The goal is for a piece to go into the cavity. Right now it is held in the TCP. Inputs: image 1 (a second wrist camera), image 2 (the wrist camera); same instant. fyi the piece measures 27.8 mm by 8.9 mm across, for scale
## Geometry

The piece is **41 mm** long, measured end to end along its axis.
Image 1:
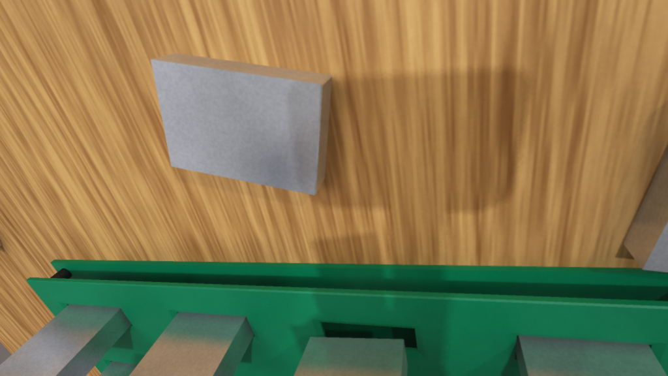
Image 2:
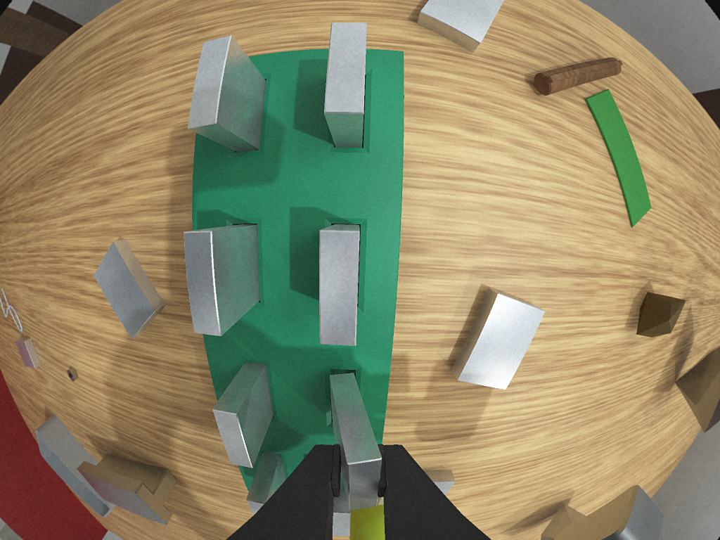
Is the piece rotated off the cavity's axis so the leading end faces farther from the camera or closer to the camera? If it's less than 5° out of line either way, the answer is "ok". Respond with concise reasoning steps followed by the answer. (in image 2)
If it were straight, the piece would be seen about 39° from end-on
It's seen about 41° from end-on
Its rear end leans 41 - 39 = 2° farther from the camera, so its leading end points closer to the camera
Answer: ok

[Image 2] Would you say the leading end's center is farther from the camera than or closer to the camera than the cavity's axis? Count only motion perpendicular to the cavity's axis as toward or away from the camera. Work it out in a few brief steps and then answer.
Image 2: leading end at [342, 401], cavity at [342, 399]
Image 1: leading end at [357, 349], cavity at [367, 338]
Let g be the gap along the axis, d the offset away from image 2's camera, and s the offset to the right in image 2
s ≈ 0.0 mm
In image 2 it looks 0.8 mm out along the axis: 0.62 g + 0.78 d = 0.8
In image 1 it looks 3.5 mm out along the axis: 0.81 g - 0.12 d - 0.57 s = 3.5
Solving: g = 4.0 mm, d = -2.2 mm
Answer: closer

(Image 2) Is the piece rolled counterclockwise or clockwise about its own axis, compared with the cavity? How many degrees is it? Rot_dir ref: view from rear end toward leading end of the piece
counterclockwise, 2°
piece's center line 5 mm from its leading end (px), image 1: [354, 363]
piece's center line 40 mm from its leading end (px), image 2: [363, 485]
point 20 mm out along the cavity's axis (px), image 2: [340, 433]
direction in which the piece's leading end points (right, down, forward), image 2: [-0.19, -0.26, 0.95]
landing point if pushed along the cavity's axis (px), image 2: [343, 395]
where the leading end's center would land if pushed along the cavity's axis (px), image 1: [360, 338]
